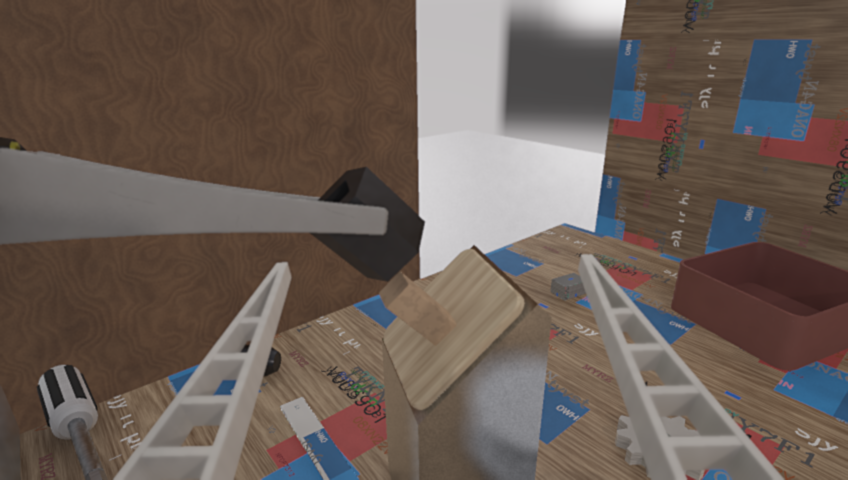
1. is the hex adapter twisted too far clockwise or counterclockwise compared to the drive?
clockwise

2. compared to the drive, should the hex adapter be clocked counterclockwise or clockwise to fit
counterclockwise

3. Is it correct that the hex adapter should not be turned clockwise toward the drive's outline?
Yes

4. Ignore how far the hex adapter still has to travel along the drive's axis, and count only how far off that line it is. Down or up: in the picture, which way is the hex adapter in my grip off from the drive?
up
